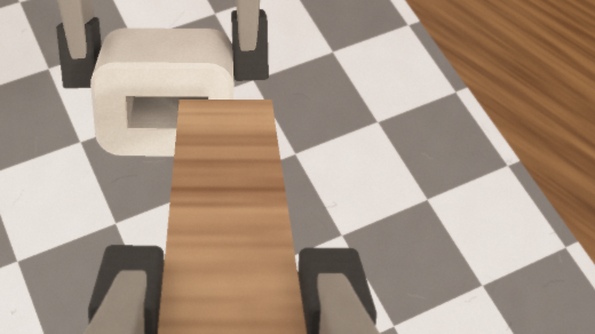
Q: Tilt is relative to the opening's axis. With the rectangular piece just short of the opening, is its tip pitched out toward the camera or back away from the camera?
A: Back away from the camera
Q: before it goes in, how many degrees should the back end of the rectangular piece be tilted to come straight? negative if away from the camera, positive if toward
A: -2.8°
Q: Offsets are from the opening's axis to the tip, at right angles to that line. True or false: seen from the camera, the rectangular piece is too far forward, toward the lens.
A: True
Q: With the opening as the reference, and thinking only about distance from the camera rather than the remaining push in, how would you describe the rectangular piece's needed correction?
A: Further from the camera
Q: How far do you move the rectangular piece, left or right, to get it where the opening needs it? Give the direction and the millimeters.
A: 15.0 mm left
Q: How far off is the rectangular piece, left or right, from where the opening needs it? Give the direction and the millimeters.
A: 15.0 mm right
